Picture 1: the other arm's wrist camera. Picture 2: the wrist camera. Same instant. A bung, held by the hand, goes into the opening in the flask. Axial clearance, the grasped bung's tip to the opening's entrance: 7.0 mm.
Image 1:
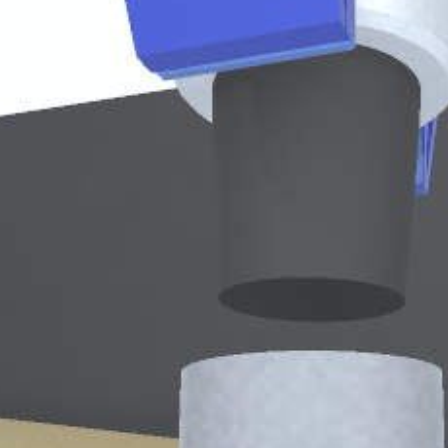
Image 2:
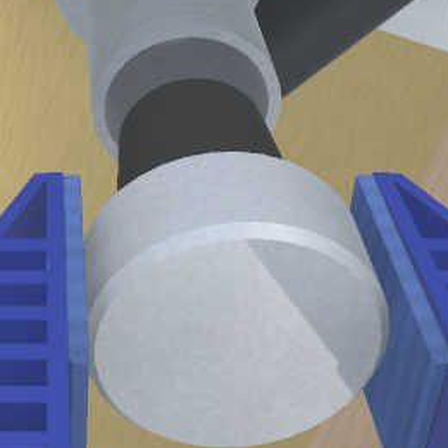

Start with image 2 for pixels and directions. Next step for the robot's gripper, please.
It's lined up and straight, so guide it straight in.
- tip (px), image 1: x=312, y=302
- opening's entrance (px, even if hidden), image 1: x=311, y=375
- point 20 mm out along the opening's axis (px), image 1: x=311, y=171
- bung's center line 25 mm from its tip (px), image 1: x=317, y=58
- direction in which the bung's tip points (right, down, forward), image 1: [-0.02, 0.98, -0.20]
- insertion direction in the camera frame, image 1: [0.00, 0.98, -0.21]
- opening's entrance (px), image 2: x=186, y=107
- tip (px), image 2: x=191, y=140
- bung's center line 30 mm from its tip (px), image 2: x=231, y=322
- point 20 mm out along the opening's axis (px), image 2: x=207, y=211
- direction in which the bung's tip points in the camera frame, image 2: [0.00, -0.48, 0.88]
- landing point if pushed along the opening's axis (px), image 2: x=185, y=107
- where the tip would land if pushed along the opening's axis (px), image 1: x=312, y=375

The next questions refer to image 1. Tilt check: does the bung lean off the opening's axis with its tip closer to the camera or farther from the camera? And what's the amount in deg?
0°
